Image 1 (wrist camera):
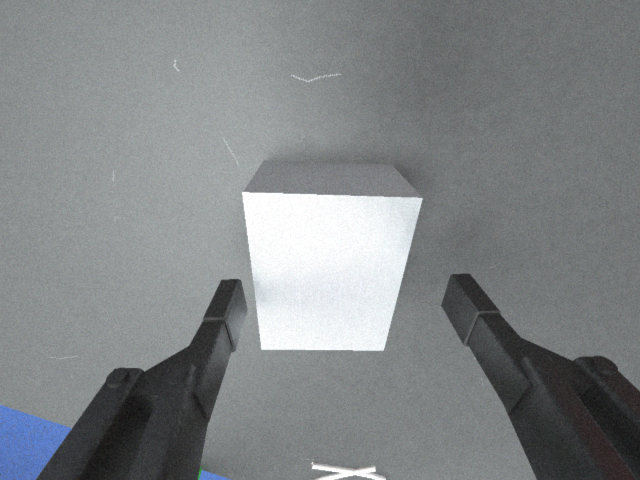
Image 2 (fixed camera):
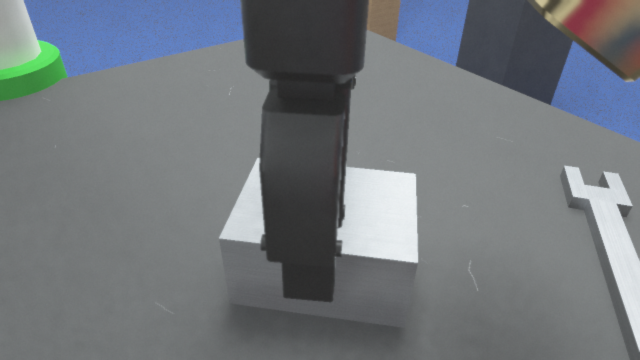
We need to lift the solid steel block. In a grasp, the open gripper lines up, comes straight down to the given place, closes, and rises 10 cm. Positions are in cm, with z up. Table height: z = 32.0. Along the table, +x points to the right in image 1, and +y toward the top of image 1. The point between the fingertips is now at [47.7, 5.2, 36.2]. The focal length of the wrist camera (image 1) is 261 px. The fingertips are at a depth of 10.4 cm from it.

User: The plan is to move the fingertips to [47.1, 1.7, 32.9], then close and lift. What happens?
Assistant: It swings in the fingers, since they grip too far from its center of mass.
